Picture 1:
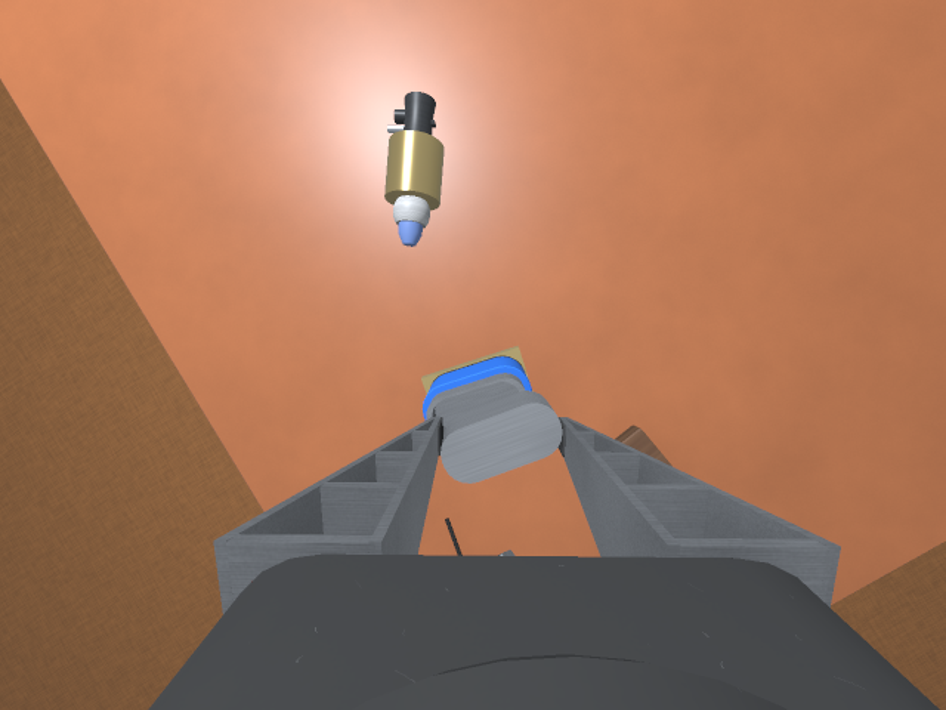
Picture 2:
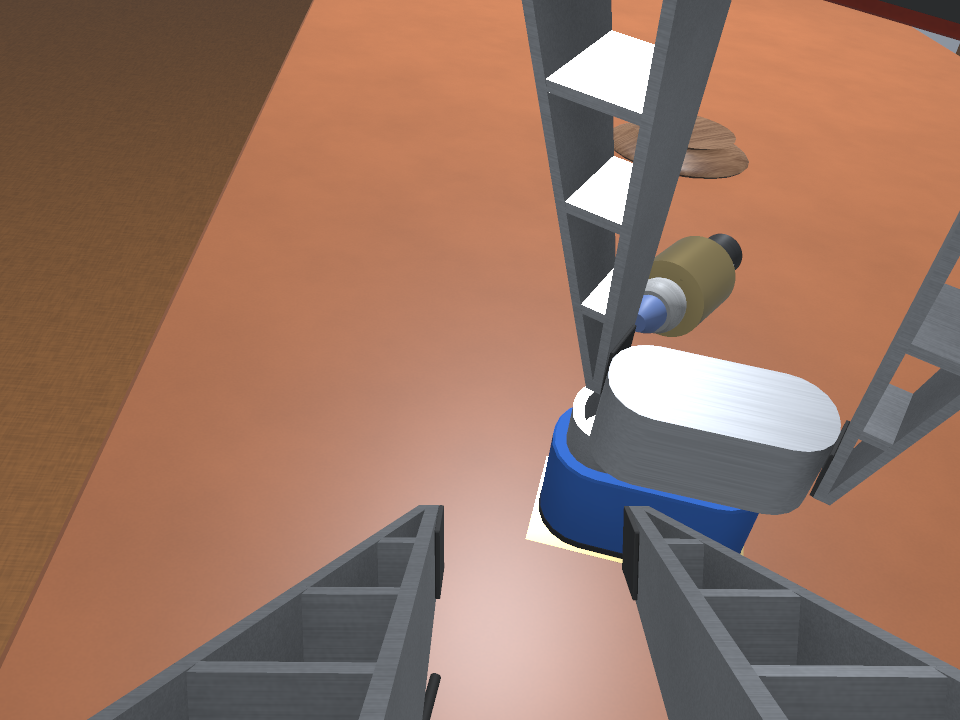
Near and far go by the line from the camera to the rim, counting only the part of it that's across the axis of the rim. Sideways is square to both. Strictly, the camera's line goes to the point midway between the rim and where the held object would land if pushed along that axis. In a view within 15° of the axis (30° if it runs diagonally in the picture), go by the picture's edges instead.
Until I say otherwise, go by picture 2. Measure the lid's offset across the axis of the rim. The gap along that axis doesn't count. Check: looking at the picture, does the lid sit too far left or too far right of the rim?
Too far right

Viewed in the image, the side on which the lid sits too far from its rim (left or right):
Right

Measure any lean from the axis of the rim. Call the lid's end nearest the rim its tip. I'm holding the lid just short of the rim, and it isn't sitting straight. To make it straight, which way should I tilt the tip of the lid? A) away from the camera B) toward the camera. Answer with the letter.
A

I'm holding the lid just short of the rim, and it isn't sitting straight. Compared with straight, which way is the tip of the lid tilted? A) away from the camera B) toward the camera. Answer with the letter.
B

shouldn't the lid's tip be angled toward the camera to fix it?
no

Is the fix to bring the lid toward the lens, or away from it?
Away from the lens, 9.9 mm.

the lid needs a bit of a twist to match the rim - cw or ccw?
cw

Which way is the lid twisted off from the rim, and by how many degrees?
Counterclockwise, 3°

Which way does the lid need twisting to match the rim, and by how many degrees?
Clockwise, 3°

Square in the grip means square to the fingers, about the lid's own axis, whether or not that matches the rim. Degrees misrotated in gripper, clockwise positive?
-21°
